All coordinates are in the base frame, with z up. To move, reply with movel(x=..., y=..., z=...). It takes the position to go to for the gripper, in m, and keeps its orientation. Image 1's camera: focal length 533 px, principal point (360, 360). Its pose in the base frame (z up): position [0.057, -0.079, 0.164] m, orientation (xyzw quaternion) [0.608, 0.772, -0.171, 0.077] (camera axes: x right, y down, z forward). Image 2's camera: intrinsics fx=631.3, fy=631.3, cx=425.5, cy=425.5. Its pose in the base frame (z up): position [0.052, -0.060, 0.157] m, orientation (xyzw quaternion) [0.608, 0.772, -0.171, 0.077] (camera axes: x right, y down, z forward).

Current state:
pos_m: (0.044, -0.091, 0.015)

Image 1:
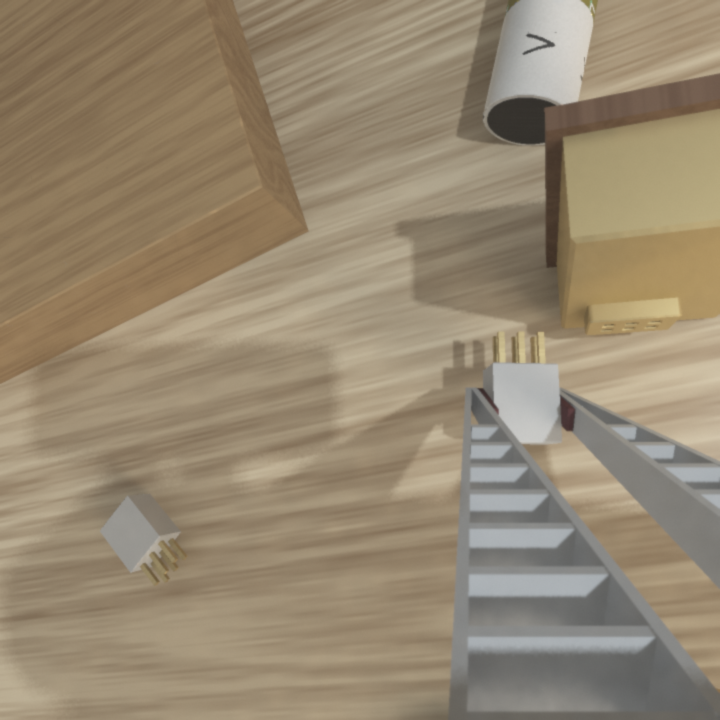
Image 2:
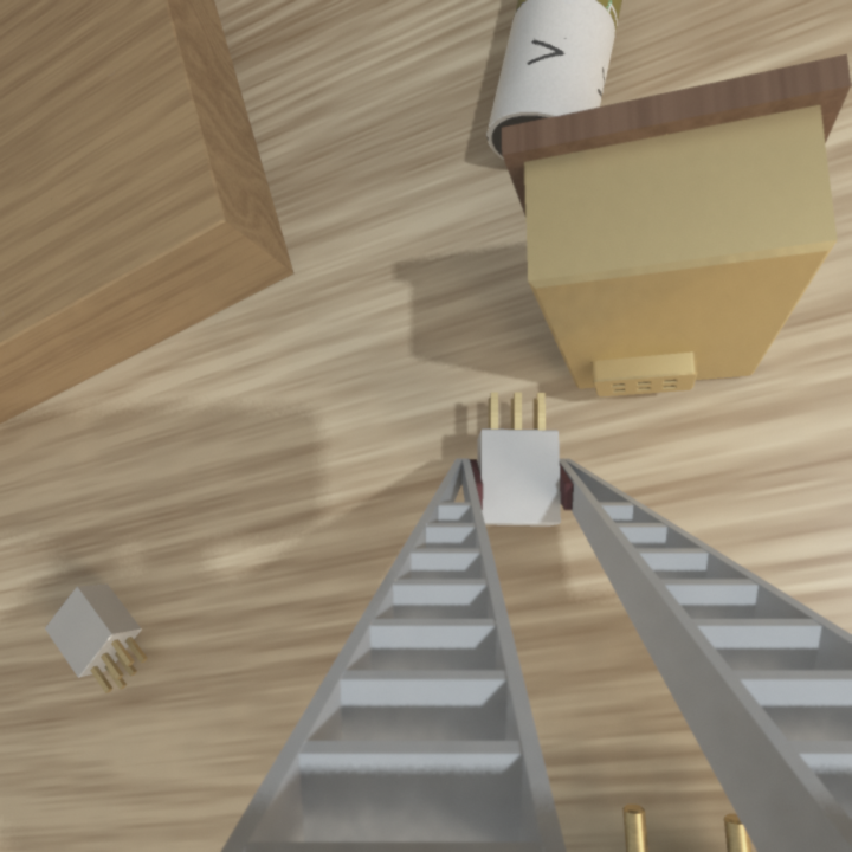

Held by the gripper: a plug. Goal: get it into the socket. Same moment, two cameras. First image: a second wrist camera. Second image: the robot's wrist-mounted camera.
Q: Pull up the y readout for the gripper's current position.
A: -0.091
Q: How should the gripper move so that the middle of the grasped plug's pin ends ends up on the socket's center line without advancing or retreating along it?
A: movel(x=0.037, y=-0.065, z=0.014)
